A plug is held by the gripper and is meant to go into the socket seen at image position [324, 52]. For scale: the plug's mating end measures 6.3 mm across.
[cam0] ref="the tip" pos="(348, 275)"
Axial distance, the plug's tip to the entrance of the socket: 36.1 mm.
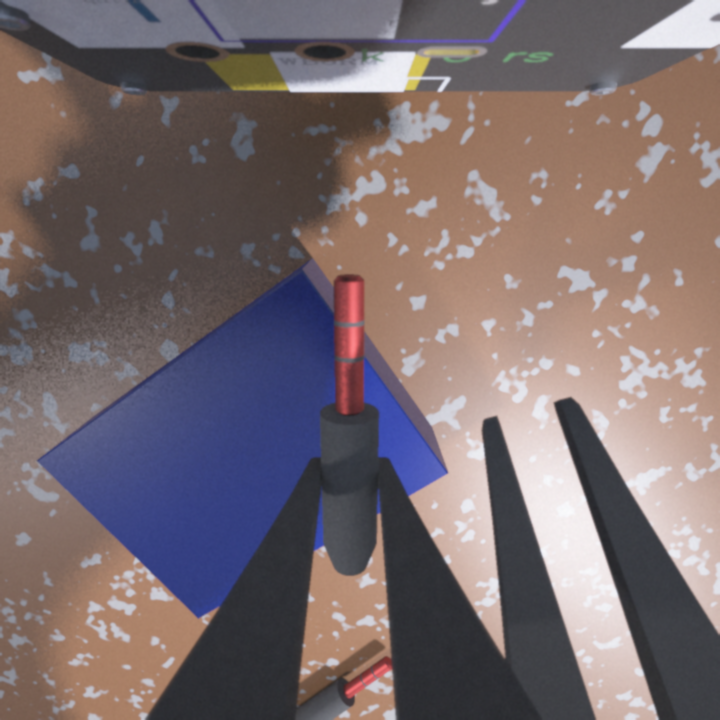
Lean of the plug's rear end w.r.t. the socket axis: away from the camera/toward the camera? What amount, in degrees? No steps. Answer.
0°
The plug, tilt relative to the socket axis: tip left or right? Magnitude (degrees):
0°
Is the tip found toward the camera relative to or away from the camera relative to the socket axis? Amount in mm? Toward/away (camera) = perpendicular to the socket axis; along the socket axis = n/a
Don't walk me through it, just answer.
away, 9.4 mm
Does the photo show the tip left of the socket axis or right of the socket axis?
right
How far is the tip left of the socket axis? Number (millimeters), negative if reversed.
-3.9
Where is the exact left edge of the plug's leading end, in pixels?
(338, 275)
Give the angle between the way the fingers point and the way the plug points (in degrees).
90°
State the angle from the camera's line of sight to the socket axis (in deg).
74°
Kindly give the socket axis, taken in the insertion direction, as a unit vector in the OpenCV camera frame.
[0.00, -0.95, -0.31]
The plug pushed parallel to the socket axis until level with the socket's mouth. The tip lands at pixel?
(348, 69)
